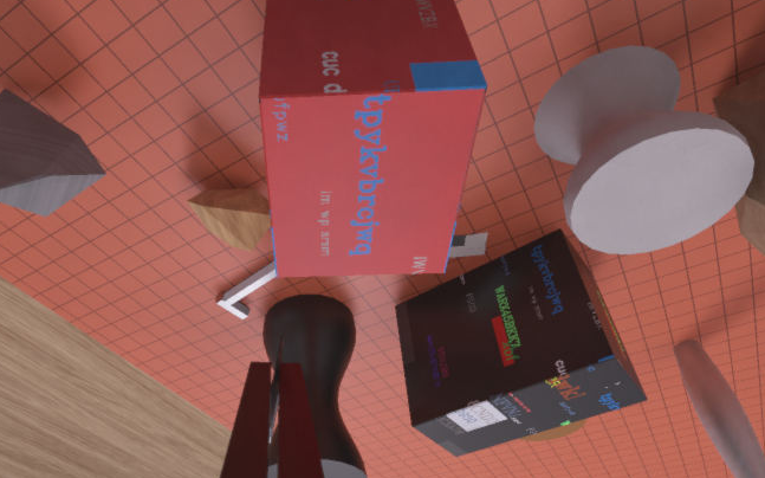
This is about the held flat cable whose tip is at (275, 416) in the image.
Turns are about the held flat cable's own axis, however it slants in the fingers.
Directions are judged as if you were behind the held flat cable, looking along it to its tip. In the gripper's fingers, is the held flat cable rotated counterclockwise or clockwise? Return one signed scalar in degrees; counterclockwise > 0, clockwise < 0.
-9.3
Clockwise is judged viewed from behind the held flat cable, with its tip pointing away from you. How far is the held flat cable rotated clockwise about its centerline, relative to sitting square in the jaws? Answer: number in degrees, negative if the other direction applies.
9.3
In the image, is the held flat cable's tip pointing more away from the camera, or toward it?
Away
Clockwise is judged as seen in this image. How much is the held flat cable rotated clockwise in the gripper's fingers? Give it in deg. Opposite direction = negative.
9.3
